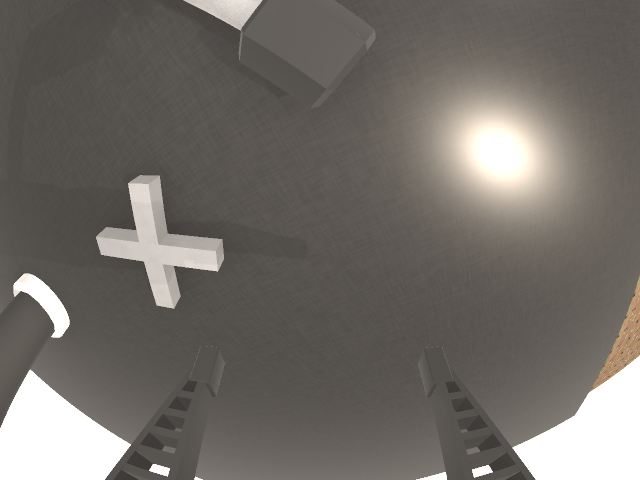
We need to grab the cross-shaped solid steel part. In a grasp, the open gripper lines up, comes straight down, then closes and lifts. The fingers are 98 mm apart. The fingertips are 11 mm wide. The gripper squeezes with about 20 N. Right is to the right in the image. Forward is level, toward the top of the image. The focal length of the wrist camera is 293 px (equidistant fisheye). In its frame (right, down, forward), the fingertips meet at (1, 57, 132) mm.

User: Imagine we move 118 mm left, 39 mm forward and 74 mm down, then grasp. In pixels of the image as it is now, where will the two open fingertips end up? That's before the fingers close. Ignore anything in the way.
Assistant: (98, 220) and (211, 217)

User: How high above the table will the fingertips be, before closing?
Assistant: 10 mm

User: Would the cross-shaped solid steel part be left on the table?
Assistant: No.

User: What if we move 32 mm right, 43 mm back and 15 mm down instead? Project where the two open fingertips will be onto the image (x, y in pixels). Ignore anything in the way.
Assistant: (293, 380) and (445, 373)

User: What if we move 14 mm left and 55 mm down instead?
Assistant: (223, 285) and (377, 286)

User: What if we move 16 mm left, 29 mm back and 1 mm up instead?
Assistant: (208, 383) and (381, 389)

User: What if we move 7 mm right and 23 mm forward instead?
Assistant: (226, 325) and (447, 323)

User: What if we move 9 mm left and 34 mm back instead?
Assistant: (222, 387) and (391, 391)

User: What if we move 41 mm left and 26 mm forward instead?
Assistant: (135, 312) and (341, 324)

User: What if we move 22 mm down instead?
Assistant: (231, 324) and (411, 325)

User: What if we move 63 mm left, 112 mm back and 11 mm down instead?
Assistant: (188, 415) and (303, 428)
